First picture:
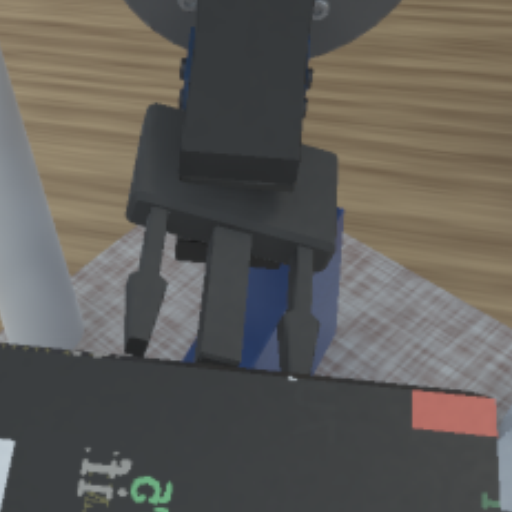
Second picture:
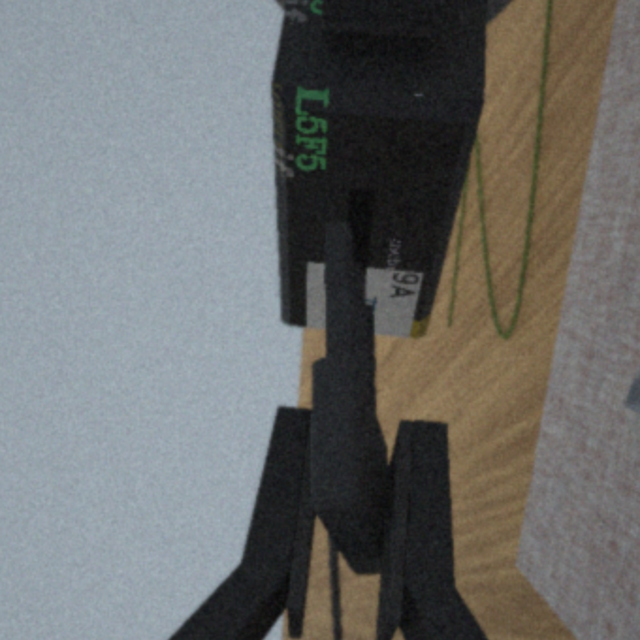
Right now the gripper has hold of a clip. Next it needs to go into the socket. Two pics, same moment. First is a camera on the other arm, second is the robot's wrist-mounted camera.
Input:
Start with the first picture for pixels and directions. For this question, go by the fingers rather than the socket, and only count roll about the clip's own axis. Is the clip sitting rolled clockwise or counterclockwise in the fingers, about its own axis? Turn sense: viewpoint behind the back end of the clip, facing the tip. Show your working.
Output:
Across its tip, its midline runs from [126, 344] to [304, 390]
Square in the fingers, that would run from [123, 358] to [310, 377]
So it's rolled about 13° counterclockwise
Answer: Counterclockwise

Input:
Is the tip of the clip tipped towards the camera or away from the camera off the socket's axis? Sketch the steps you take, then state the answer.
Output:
Tip at [216, 367]
30 mm back along its center line: [231, 224]
If it were straight, that would be at [233, 210]
The difference has a component of 12.9 px away from the camera
At about 4.34 px/mm, that's 12.9 / 4.34 = 3.0 mm
Its back end leans asin(3.0 / 30) = 6° that way, so its tip points towards the camera
Answer: Towards

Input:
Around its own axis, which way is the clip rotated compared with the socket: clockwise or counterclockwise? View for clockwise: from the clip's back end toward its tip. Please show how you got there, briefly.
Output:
Across its tip, its midline runs from [126, 344] to [304, 390]
Matched to the socket, that would run from [123, 358] to [310, 377]
So it's rolled about 13° counterclockwise
Answer: Counterclockwise
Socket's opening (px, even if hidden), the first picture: [230, 418]
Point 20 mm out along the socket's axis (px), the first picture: [241, 305]
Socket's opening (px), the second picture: [357, 245]
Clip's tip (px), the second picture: [351, 271]
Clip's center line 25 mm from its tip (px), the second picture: [353, 394]
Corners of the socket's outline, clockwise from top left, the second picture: [350, 187], [376, 189], [364, 294], [342, 292]
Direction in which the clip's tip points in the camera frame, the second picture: [0.02, -0.89, 0.45]
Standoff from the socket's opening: 7.9 mm
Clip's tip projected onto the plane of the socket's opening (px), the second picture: [355, 236]
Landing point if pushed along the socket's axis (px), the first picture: [211, 414]

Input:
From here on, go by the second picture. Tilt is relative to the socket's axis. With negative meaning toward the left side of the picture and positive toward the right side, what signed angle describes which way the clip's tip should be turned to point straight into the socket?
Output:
+6°

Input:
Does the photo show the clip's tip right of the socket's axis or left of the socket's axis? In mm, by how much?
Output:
0.6 mm left

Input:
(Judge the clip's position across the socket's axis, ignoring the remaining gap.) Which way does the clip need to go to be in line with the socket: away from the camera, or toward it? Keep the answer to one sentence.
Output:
It needs to go away from the camera.

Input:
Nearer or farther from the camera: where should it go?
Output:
farther
